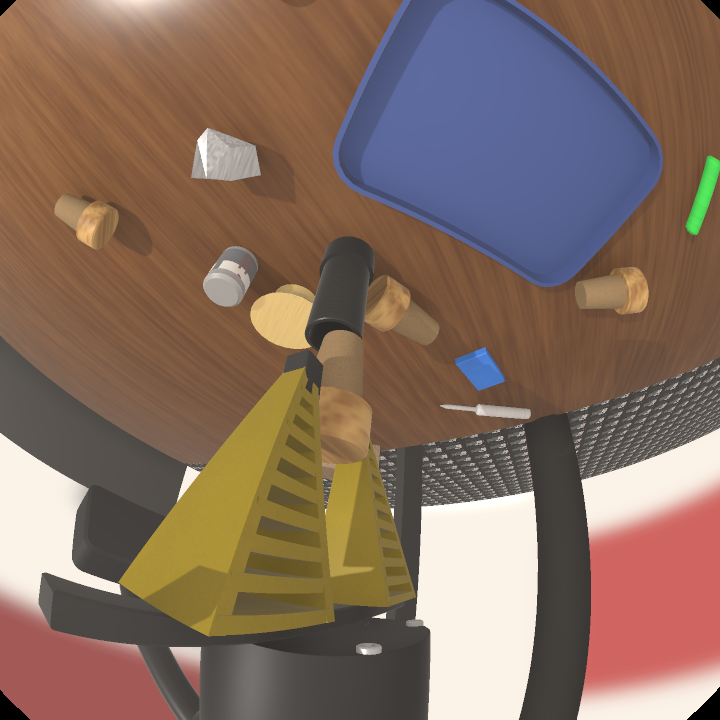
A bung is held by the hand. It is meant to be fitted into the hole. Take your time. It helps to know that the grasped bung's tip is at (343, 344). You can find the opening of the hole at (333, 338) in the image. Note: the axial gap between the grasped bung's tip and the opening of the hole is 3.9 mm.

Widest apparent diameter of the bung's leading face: 41 px
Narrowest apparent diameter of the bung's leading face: 26 px
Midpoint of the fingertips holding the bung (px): (333, 391)
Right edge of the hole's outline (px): (357, 343)
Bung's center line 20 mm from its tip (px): (335, 386)
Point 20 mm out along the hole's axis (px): (325, 378)
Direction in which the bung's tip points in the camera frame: [0.11, -0.77, 0.62]
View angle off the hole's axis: 49°
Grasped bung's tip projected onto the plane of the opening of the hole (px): (344, 336)
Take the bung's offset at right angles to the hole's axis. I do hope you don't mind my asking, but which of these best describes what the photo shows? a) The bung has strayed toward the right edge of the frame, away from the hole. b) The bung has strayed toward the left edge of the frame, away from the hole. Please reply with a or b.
a
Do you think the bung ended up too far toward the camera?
Yes
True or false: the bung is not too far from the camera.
True
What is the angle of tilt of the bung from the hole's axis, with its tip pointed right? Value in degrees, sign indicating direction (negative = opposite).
+1
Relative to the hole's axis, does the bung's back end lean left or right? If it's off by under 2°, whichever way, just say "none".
none
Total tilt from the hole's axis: 1°
